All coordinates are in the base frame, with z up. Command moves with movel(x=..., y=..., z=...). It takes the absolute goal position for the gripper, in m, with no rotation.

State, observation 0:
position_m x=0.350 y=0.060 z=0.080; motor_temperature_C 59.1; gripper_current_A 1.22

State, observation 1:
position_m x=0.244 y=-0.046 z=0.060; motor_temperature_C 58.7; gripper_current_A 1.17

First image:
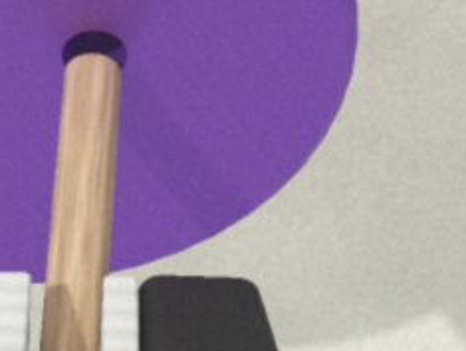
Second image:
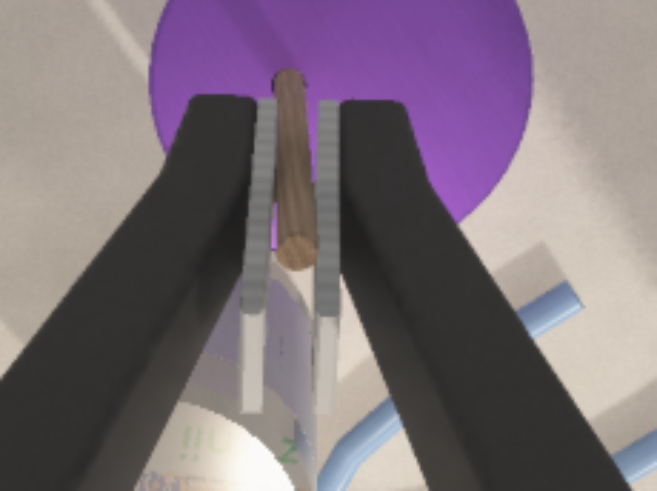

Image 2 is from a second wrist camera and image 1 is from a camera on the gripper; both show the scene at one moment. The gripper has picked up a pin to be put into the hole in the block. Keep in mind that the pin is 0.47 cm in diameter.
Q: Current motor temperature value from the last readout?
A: 58.7 C

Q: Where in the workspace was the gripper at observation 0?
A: x=0.350 y=0.060 z=0.080

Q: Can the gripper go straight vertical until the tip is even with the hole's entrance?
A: movel(x=0.244, y=-0.046, z=0.059)
